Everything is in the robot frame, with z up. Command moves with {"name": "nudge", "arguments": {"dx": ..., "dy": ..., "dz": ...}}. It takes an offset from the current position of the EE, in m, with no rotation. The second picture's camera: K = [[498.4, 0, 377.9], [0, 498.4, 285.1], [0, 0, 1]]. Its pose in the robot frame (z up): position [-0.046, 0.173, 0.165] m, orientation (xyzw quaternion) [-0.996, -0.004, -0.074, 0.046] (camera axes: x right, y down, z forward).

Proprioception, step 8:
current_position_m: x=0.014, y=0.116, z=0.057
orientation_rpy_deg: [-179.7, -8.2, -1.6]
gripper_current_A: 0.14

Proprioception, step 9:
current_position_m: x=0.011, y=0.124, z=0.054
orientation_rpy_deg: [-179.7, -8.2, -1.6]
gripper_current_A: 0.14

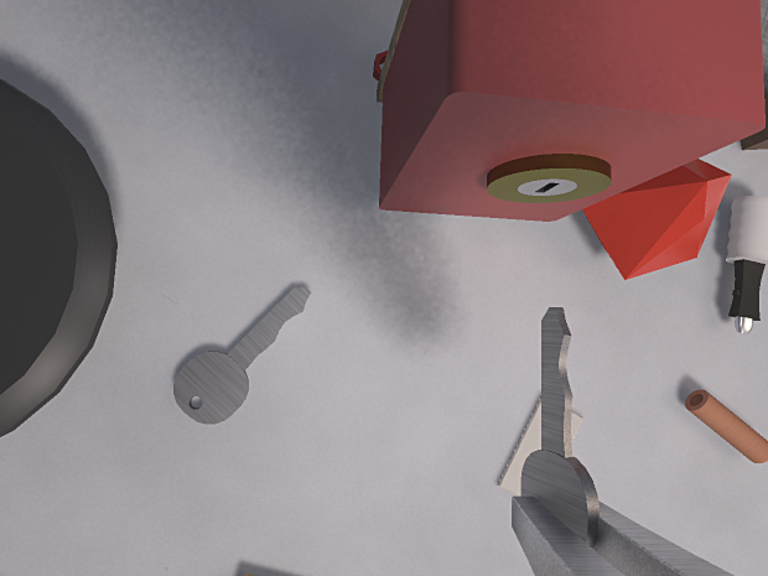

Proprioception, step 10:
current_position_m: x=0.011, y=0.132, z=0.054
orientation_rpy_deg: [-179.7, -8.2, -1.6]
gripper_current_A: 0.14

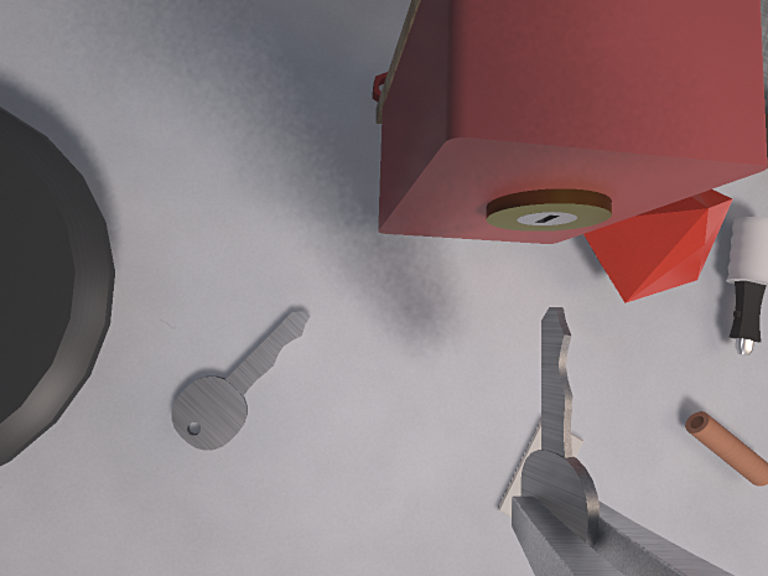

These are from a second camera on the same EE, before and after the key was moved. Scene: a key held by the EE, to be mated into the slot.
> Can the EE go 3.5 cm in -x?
{"name": "nudge", "arguments": {"dx": -0.035, "dy": 0.000, "dz": 0.000}}

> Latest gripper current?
0.14 A
